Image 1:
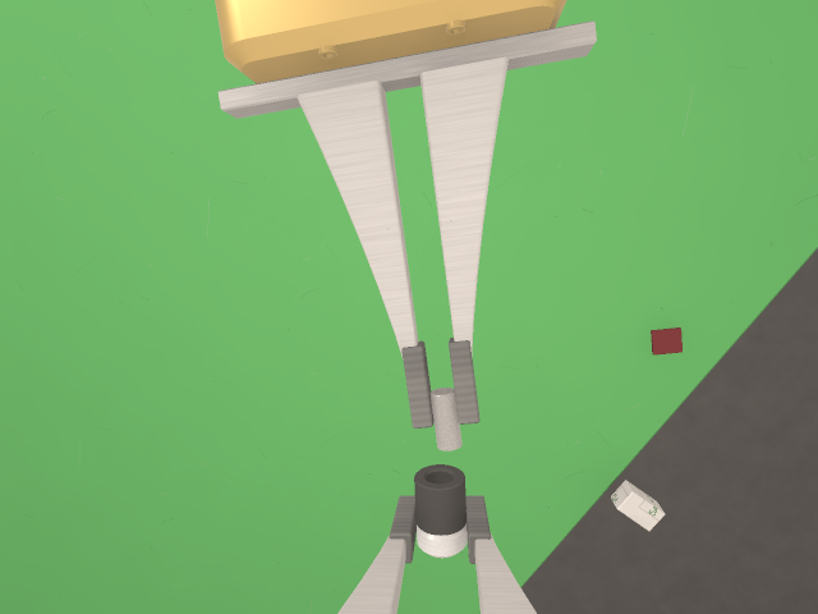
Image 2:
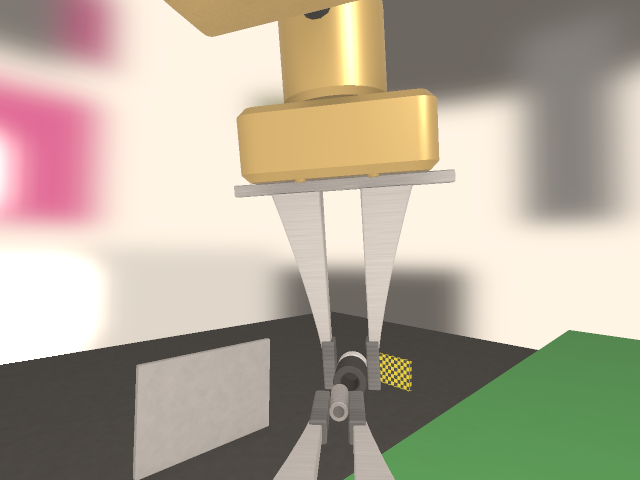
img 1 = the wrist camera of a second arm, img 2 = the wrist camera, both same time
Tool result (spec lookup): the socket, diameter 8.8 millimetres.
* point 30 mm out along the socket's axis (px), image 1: [436, 385]
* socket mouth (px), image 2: [349, 383]
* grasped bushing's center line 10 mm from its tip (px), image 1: [445, 415]
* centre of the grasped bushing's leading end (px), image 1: [449, 445]
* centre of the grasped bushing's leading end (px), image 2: [339, 392]
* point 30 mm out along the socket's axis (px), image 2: [343, 414]
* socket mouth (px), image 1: [439, 475]
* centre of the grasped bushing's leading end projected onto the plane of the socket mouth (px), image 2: [342, 383]
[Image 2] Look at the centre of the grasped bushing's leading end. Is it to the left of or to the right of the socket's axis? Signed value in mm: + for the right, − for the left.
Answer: -4
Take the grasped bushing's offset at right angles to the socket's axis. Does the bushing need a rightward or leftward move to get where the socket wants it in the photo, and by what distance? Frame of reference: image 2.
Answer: Rightward, 4 mm
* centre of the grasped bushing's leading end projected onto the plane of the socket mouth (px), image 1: [450, 475]
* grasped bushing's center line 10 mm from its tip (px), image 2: [339, 402]
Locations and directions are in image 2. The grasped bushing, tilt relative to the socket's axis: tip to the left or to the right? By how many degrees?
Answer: left, 5 deg
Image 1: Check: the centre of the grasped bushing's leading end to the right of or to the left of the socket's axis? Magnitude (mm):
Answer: right, 4 mm
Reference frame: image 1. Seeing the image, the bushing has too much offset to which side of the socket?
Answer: The right
